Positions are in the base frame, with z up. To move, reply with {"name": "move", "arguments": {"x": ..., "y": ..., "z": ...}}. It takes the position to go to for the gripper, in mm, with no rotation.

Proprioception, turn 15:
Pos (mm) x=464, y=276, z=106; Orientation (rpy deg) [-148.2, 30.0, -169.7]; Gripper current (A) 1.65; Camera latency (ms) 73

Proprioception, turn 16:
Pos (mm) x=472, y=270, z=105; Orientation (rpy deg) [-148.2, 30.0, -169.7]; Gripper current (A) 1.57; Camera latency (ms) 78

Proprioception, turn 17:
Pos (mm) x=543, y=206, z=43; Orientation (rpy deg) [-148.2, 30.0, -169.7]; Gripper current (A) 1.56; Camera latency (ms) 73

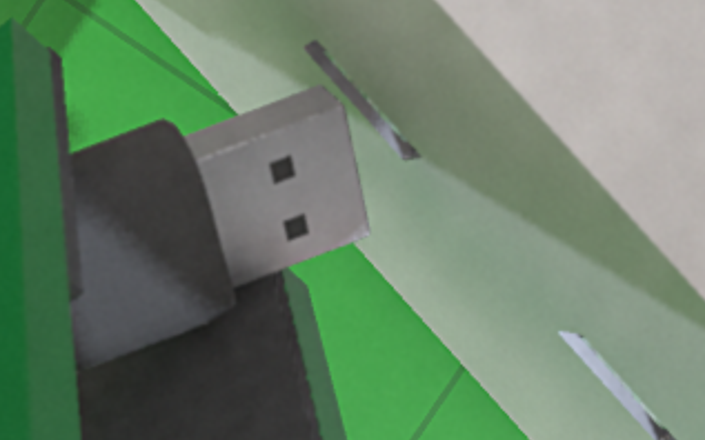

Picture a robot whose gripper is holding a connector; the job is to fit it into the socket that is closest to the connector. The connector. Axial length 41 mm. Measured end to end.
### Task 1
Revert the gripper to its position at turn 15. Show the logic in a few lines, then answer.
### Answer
Now at x=543, y=206, z=43
Move by x=-79, y=70, z=63
x: 543 - 79 = 464
y: 206 + 70 = 276
z: 43 + 63 = 106
=> {"name": "move", "arguments": {"x": 464, "y": 276, "z": 106}}
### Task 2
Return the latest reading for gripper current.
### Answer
1.56 A
